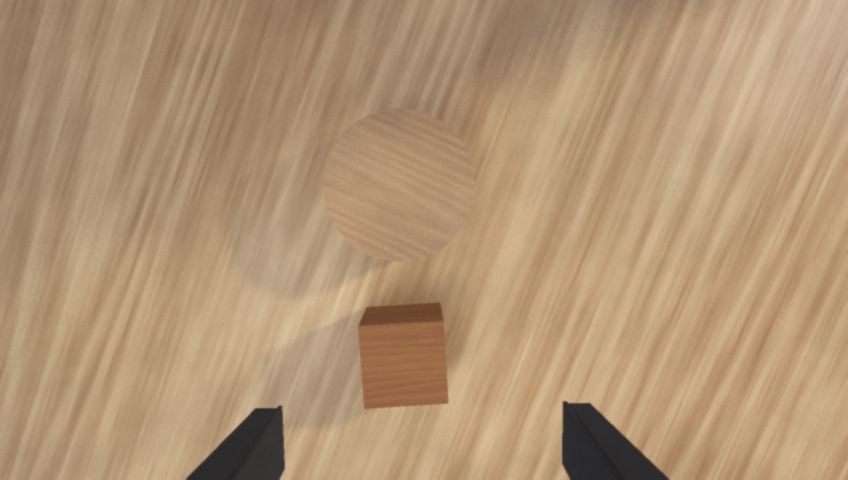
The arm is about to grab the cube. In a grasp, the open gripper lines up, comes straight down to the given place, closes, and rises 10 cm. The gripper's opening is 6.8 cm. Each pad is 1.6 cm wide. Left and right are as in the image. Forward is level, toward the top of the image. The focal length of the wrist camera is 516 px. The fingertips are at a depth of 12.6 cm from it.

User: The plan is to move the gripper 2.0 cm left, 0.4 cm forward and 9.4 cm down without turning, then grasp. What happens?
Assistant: It's held firmly, and lifts cleanly.

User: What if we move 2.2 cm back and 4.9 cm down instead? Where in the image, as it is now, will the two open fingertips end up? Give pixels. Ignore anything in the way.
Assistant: [322, 431] and [521, 428]

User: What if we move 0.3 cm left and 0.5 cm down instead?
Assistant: [278, 427] and [545, 422]

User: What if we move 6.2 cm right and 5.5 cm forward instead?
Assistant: [540, 213] and [828, 209]
